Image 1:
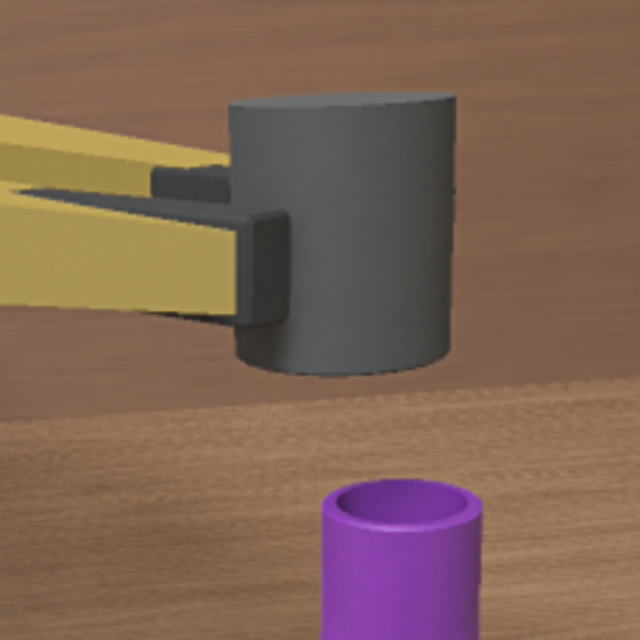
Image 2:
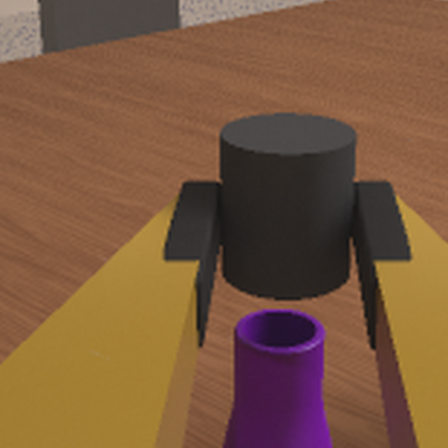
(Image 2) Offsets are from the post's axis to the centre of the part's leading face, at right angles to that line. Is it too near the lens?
Yes

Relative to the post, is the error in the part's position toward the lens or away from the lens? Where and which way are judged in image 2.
Toward the lens

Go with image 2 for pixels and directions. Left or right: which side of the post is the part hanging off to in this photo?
right

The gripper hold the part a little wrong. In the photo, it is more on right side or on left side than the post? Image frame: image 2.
Right side

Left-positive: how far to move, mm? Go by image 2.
1 mm
